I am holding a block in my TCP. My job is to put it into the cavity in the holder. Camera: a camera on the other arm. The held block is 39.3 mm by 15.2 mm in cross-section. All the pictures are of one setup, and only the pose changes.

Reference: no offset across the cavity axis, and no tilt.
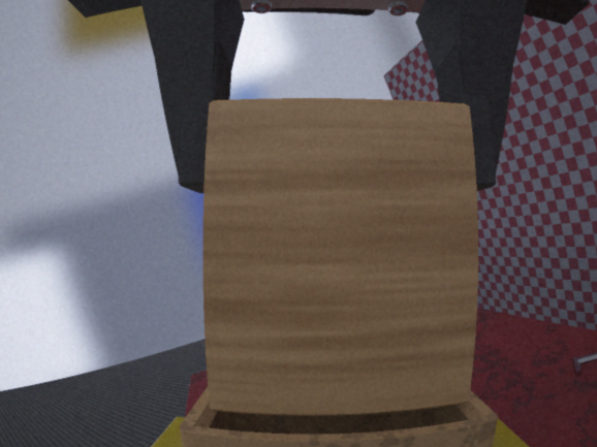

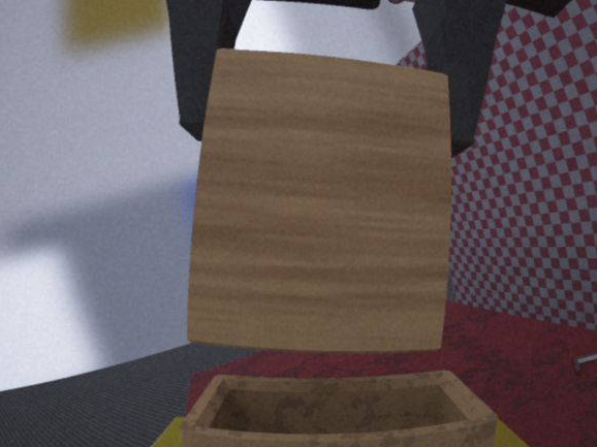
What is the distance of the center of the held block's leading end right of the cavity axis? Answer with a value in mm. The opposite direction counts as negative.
-4.3
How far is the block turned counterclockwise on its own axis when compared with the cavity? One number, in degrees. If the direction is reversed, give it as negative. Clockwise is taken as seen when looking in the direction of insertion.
4.8
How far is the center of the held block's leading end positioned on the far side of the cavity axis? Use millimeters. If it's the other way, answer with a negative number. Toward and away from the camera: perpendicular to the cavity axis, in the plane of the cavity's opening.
3.1
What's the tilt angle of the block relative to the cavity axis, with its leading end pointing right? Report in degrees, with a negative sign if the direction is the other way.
-3.8

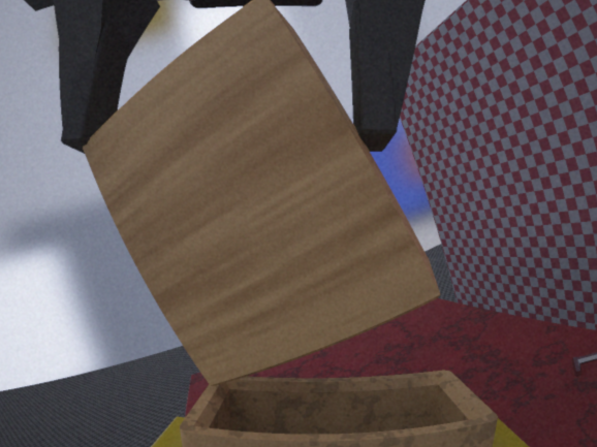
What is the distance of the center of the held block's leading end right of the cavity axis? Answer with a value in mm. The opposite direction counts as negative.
-2.9
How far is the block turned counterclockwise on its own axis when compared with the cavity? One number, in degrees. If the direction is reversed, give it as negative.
-16.0
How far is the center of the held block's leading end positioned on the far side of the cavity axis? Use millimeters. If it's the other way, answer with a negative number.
0.3
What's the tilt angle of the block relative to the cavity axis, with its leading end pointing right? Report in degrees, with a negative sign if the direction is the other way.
29.3

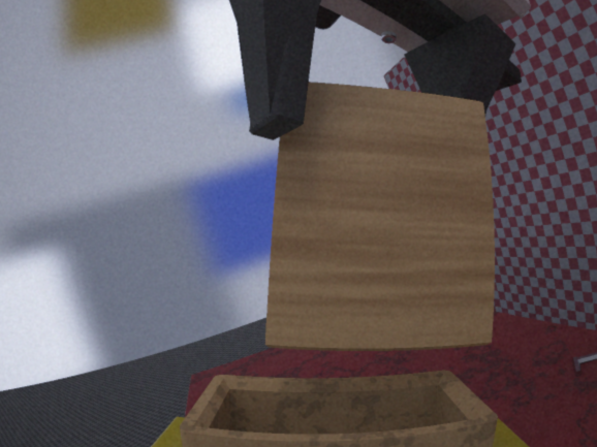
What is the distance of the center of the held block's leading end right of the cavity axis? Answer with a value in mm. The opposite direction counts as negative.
6.2
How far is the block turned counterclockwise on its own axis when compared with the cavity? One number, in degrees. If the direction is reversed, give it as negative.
2.2
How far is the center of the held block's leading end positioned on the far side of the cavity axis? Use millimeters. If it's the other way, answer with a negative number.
8.4
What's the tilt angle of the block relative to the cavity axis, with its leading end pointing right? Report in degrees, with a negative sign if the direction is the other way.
-2.2

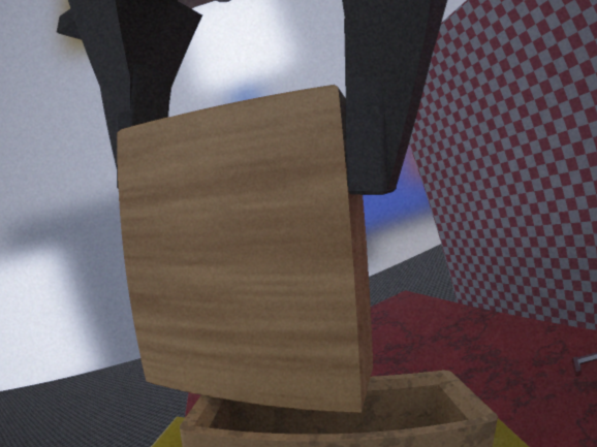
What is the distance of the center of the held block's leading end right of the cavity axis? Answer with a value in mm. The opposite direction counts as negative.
-14.0
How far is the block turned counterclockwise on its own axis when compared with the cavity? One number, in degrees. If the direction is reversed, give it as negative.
-15.6
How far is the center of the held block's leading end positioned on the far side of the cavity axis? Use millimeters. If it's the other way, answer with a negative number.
5.1
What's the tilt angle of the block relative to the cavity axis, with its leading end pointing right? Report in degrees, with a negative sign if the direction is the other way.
4.9

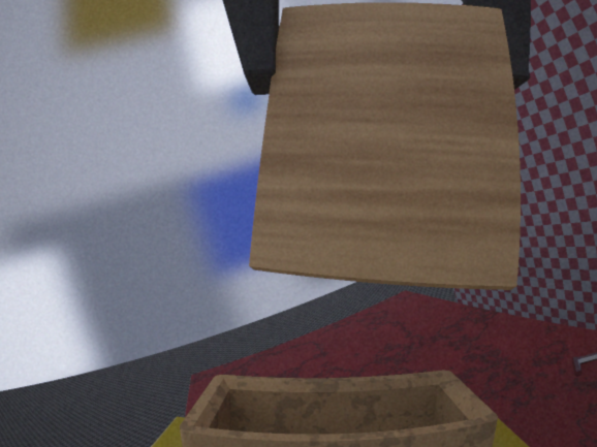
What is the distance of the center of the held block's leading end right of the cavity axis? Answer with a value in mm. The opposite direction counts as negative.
6.6
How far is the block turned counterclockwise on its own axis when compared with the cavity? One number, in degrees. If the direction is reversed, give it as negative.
-13.0
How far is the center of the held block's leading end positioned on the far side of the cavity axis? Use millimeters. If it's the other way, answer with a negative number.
1.4
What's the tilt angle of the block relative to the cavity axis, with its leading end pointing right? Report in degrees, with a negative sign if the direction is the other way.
-4.8
